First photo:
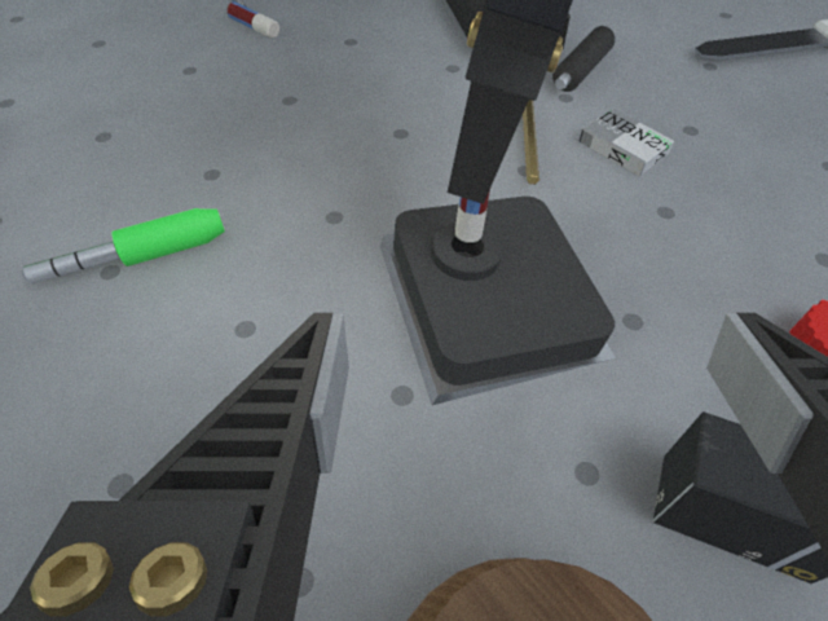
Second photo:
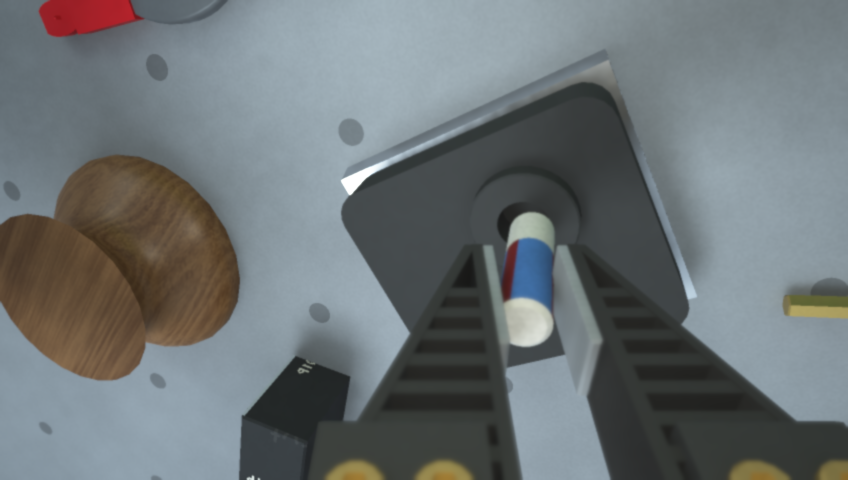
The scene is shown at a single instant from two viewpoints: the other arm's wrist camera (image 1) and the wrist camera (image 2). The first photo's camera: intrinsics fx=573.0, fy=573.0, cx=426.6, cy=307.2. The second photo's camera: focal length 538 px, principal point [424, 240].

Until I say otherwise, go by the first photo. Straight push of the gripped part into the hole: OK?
Not yet. Tilt the gripped part's tail end 2.3° to the right, pivoting on its tip. Move the gripped part 1.9 mm toward the viewer. Then push it straight in.
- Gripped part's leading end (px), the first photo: [468, 234]
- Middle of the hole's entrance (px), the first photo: [467, 245]
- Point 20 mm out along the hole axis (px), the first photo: [478, 196]
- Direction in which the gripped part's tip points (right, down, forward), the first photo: [-0.07, 0.65, 0.76]
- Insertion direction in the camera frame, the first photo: [-0.10, 0.62, 0.78]
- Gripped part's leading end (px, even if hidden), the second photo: [532, 230]
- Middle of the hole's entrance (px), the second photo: [523, 225]
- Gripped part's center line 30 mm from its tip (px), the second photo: [523, 316]
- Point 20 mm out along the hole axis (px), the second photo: [512, 279]
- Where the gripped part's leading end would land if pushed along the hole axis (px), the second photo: [533, 224]
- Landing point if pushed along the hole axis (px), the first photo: [466, 240]

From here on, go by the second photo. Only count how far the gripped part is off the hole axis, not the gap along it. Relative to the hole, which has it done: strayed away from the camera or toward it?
toward
